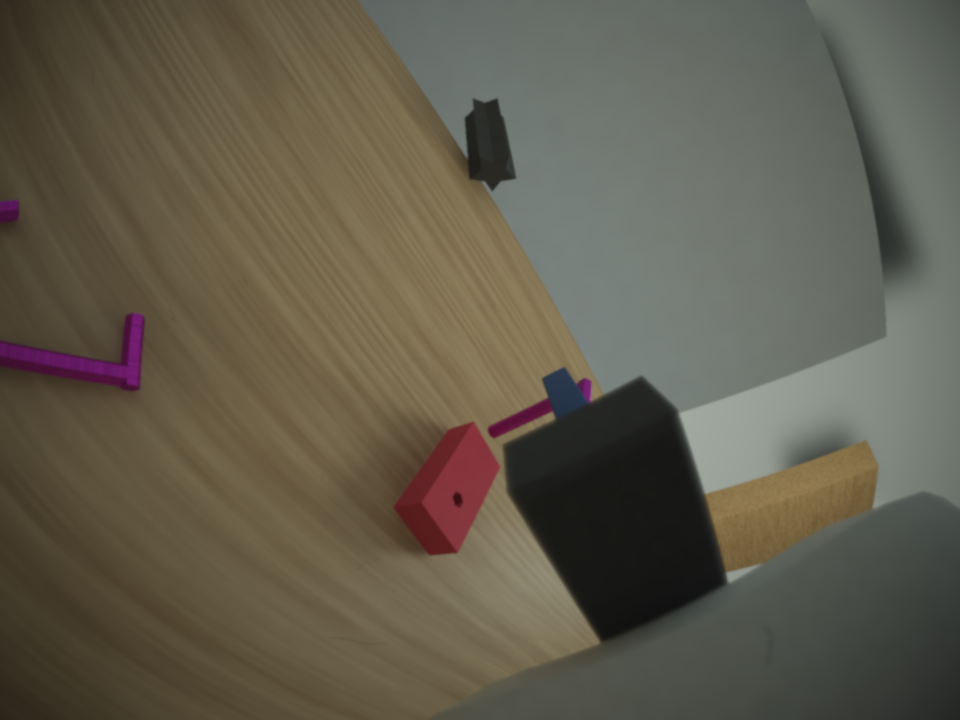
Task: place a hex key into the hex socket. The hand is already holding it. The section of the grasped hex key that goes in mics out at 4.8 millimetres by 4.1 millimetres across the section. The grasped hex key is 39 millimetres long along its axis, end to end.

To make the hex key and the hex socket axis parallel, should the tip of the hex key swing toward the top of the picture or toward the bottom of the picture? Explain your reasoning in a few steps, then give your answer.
Tip at (490, 432)
30 mm back along its center line: (565, 397)
If it were straight, that would be at (569, 408)
The difference has a component of 12.5 px toward the top of the picture
At about 3.13 px/mm, that's 12.5 / 3.13 = 4.0 mm
Its back end leans asin(4.0 / 30) = 8° that way, so its tip points toward the bottom of the picture
Final answer: Up
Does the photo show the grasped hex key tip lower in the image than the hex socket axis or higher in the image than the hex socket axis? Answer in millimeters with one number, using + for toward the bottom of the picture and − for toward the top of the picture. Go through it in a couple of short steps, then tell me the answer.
Tip at (490, 432), hex socket at (457, 499)
Gap along the axis ≈ 4.8 mm
Pushed straight in, it lands at (479, 435)
Its miss has a component of 56.7 px toward the top of the picture
Scale that way ≈ 3.02 px/mm
Offset = 56.7 / 3.02 = 18.8 mm
Final answer: -18.8
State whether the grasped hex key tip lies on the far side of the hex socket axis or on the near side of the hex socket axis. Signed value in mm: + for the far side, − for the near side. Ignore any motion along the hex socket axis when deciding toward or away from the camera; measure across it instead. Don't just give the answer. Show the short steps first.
Tip at (490, 432), hex socket at (457, 499)
Gap along the axis ≈ 4.8 mm
Pushed straight in, it lands at (479, 435)
Its miss has a component of 36.2 px to the far side
Scale that way ≈ 1.67 px/mm
Offset = 36.2 / 1.67 = 21.7 mm
Final answer: +21.7
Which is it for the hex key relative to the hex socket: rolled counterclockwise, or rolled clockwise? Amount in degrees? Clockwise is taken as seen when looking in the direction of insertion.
0°
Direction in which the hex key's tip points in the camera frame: [-0.79, 0.44, 0.43]
